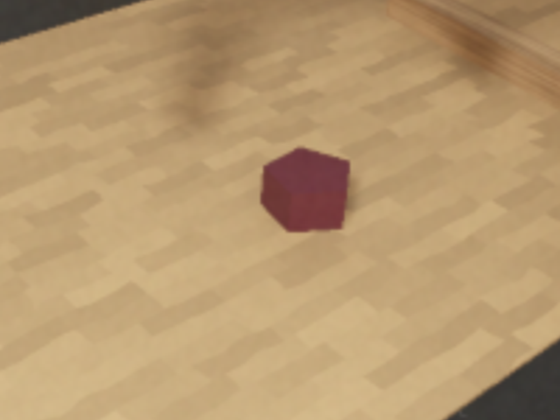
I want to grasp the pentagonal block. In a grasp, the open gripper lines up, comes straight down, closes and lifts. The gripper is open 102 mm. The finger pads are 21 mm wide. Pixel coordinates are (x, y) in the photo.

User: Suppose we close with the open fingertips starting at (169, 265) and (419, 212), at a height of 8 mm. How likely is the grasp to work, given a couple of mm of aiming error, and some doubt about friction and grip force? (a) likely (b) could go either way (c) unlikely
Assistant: c
